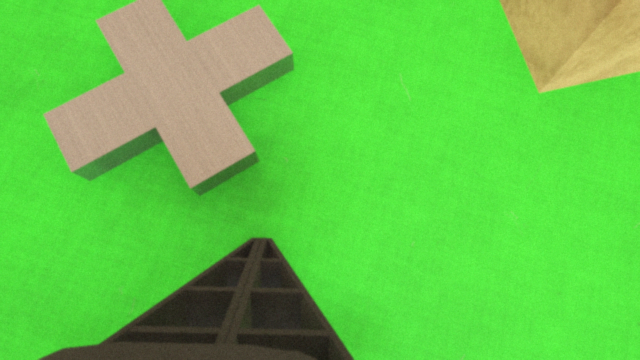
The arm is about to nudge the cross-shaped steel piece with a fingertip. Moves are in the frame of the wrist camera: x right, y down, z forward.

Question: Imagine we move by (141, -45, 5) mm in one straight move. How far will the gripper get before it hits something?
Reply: All the way
